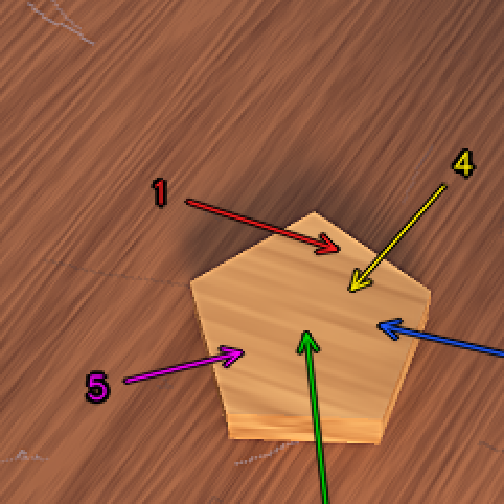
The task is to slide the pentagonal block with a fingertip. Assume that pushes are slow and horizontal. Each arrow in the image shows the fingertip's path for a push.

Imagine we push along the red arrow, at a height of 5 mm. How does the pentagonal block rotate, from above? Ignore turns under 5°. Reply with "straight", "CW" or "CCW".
CW

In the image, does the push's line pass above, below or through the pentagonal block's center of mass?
Above it

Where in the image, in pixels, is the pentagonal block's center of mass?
(309, 335)

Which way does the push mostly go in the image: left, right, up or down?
right

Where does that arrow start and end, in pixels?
From (188, 201) to (335, 249)
